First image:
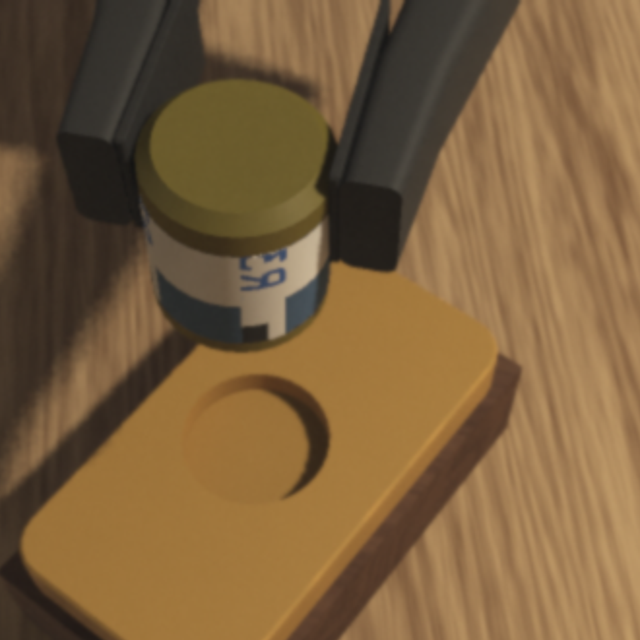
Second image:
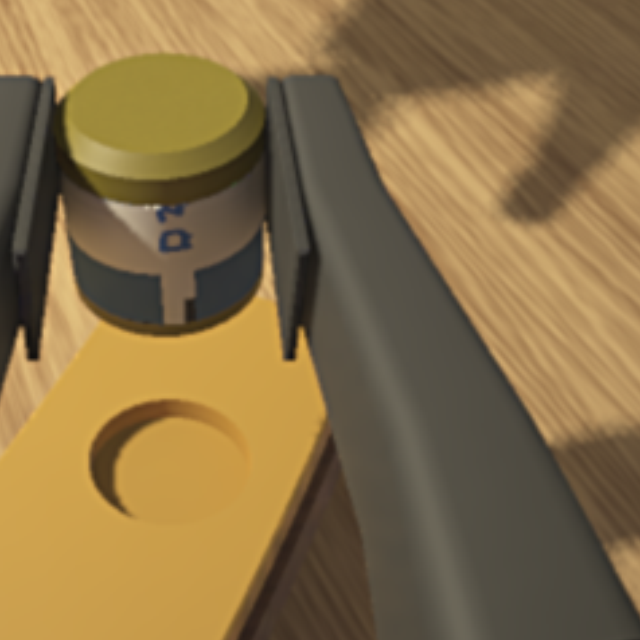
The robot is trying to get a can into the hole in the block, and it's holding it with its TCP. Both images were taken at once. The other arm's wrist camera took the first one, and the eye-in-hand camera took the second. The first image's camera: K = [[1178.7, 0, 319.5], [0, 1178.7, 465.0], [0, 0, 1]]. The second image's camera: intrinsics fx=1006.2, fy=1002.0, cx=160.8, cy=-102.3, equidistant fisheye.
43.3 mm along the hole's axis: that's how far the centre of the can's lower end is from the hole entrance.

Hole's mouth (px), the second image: [169, 459]
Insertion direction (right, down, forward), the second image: [0.00, 0.92, 0.39]
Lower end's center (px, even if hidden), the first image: [241, 286]
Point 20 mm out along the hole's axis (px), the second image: [170, 383]
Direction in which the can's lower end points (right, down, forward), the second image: [0.05, 0.92, 0.38]

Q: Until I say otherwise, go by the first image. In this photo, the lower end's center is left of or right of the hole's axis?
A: Right

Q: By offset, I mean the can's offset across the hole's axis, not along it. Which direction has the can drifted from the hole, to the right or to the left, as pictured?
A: It has drifted to the right.
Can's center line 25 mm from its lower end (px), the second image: [159, 129]
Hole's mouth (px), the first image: [255, 437]

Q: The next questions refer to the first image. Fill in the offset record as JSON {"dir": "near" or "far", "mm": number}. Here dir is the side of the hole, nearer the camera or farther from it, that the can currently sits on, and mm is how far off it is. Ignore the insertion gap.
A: {"dir": "far", "mm": 0.7}

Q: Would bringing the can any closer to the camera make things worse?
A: No
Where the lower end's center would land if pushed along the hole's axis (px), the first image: [258, 433]
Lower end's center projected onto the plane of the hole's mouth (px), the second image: [168, 463]
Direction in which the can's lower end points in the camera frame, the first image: [-0.04, 0.45, 0.89]
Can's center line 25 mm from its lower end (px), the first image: [237, 168]
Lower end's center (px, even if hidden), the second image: [169, 279]
